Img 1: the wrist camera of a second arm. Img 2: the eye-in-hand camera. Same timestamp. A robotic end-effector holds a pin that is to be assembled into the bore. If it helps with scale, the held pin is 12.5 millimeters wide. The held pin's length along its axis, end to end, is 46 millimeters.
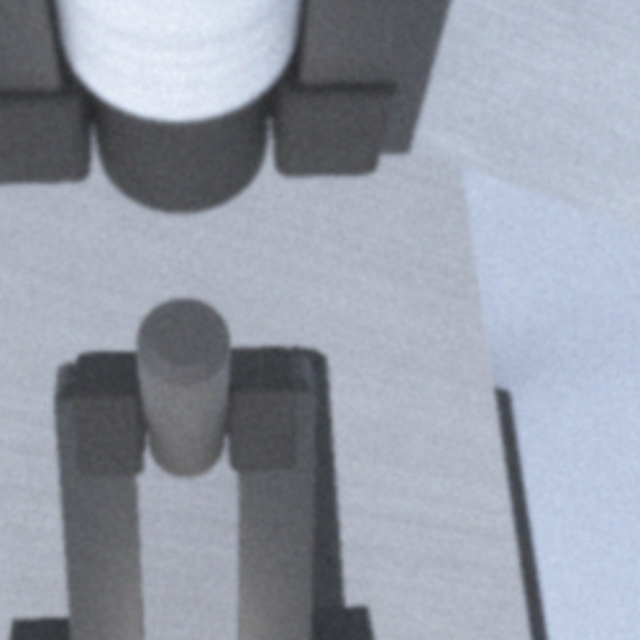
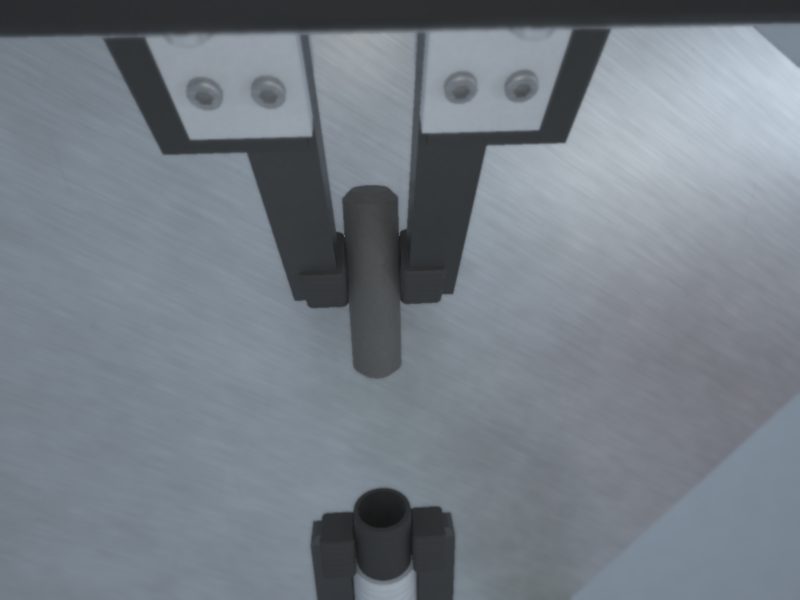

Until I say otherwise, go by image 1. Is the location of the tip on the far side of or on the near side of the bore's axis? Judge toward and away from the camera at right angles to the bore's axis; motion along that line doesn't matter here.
near side
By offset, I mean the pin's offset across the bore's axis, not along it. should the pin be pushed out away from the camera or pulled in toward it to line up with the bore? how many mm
pushed out away from the camera, 1.5 mm
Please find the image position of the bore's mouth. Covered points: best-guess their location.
(182, 137)
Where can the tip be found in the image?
(183, 335)
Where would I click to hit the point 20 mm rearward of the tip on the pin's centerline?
(184, 387)
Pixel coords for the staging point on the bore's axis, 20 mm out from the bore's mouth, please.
(184, 226)
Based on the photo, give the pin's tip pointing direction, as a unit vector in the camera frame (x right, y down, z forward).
[0.02, -0.49, -0.87]
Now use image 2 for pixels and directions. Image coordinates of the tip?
(377, 369)
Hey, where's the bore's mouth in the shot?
(382, 508)
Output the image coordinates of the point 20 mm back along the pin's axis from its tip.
(374, 298)
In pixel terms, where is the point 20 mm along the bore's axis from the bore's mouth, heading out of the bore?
(379, 455)
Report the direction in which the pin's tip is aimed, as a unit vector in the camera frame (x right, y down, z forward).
[0.02, 0.91, 0.41]
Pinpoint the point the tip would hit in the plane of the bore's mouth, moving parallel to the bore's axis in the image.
(383, 512)
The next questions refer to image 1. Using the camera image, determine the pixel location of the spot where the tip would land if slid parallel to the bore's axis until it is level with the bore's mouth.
(177, 150)
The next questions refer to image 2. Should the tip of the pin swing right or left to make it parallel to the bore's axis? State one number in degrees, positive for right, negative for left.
0
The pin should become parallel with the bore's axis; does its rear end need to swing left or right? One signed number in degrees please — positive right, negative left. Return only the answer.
0
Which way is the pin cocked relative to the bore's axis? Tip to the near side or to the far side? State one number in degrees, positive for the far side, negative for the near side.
0
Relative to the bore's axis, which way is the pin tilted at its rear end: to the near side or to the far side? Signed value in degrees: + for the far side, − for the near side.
0
